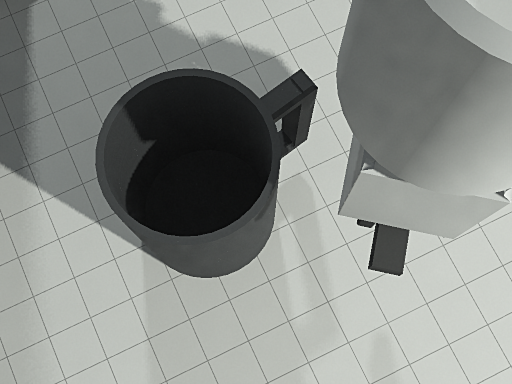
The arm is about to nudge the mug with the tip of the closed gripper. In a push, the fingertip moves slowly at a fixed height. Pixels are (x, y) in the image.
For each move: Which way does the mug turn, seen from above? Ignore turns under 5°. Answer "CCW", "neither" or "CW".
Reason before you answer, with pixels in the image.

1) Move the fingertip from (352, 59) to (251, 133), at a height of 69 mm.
Center of mass: (210, 182)
Looking along the push, its line passes 1 mm right of the center of mass.
That leaves almost no lever to turn it.
Answer: neither
